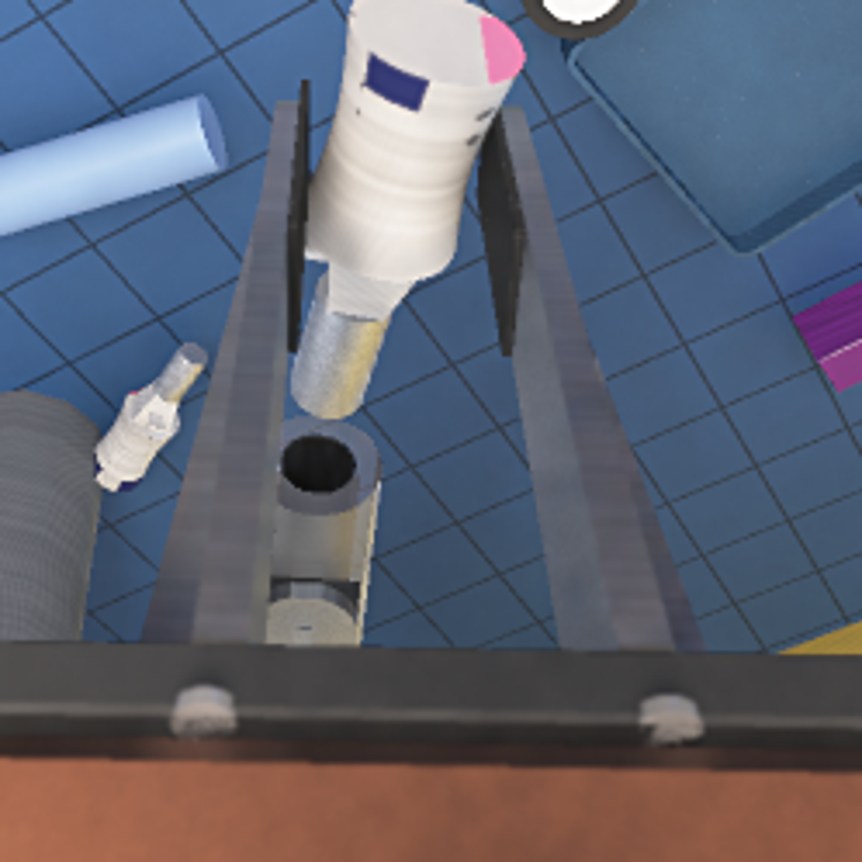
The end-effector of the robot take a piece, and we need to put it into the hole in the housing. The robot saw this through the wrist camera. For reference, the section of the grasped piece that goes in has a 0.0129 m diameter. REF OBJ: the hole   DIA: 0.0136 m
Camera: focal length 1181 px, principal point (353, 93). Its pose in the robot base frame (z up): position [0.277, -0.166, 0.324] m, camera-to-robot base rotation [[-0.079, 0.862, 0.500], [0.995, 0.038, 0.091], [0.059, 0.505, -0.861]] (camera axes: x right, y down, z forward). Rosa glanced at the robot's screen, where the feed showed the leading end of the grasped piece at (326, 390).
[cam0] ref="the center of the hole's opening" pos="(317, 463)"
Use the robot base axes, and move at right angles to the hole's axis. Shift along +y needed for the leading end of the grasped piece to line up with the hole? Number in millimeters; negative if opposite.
+0.5

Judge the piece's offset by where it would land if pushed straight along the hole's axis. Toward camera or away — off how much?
7.6 mm toward the camera.

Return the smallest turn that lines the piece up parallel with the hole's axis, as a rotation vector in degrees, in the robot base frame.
[0, -4, 8]

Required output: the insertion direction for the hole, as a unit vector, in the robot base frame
[1.00, 0.00, 0.01]

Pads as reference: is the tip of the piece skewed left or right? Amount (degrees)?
Left, 12°

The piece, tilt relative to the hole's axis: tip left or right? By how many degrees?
Left, 9°

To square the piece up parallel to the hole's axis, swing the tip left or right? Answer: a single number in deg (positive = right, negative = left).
+9

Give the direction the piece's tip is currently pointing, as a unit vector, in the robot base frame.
[0.99, -0.14, -0.06]

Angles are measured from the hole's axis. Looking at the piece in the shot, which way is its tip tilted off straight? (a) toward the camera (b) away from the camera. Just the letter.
b

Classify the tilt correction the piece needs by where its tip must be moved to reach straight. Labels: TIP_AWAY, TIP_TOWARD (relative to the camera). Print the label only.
TIP_TOWARD

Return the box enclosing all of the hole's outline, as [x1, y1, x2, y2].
[282, 436, 353, 491]

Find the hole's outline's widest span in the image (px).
72 px

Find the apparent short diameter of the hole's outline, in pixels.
55 px

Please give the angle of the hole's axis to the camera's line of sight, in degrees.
43°

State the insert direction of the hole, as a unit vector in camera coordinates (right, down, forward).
[-0.08, 0.87, 0.49]

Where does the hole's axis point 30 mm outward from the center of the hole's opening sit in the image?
(328, 341)

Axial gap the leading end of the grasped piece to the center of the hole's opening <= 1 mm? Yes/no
No

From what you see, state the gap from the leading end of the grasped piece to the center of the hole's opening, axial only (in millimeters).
25.7 mm

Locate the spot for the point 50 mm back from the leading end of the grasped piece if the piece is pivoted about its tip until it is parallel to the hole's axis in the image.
(348, 144)

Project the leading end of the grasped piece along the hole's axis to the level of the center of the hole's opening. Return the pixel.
(316, 495)
